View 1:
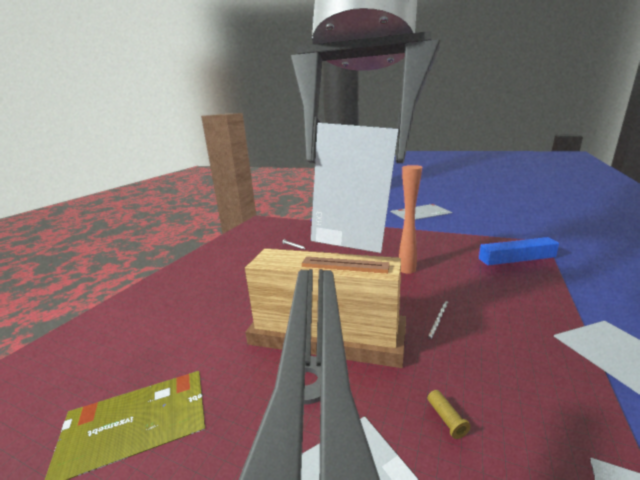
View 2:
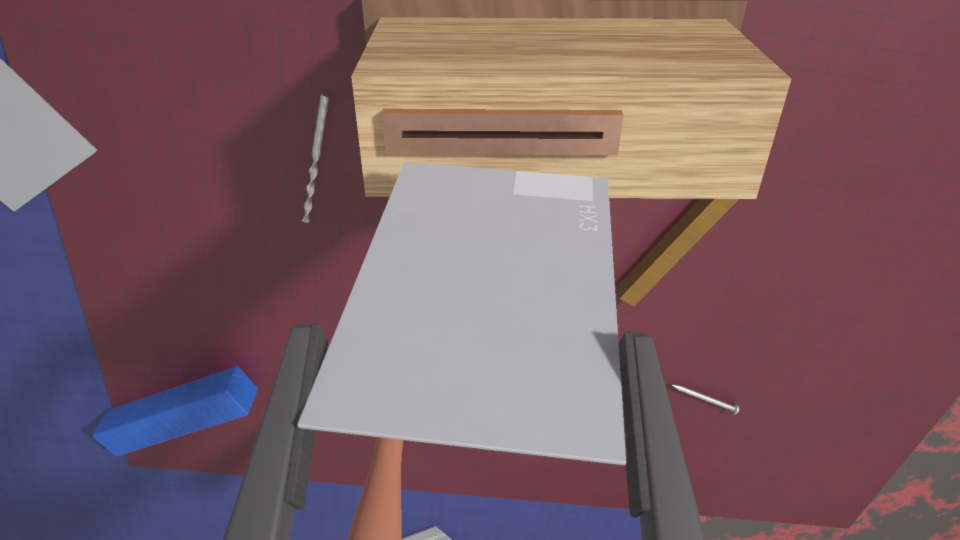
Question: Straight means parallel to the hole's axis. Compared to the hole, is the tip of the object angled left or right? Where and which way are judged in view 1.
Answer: Left.

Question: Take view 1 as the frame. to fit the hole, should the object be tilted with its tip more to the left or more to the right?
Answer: right

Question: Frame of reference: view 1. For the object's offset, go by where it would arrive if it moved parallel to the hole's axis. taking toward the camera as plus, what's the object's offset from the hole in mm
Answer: -5.4 mm

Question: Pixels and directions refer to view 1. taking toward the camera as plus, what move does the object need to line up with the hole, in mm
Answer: +5.4 mm

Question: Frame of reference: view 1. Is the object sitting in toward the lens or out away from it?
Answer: out

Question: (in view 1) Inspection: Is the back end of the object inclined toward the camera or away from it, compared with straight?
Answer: The back end is inclined 2.4° away from the camera.

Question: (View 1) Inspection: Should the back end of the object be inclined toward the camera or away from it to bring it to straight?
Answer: The back end should be inclined 2.4° toward the camera.
